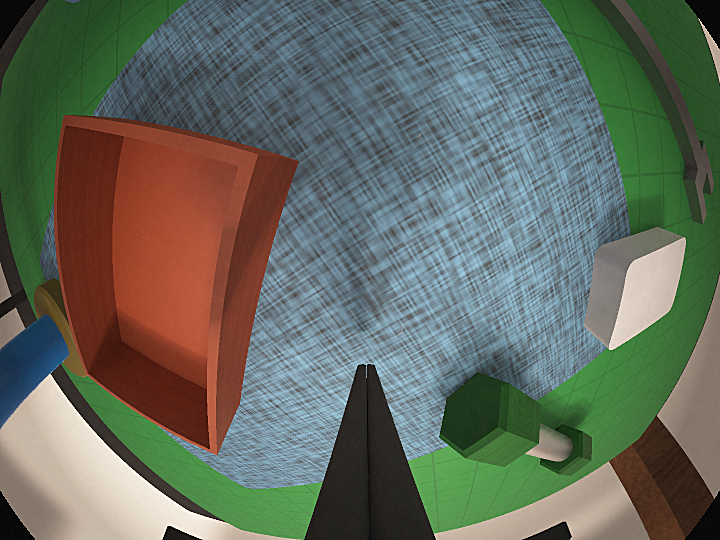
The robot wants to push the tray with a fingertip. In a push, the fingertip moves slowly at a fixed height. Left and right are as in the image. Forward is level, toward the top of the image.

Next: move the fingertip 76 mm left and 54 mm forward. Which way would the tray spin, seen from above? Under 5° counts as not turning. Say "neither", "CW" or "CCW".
CCW

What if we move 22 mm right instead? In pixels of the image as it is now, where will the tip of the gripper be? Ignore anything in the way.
(417, 368)

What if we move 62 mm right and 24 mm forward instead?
(513, 315)
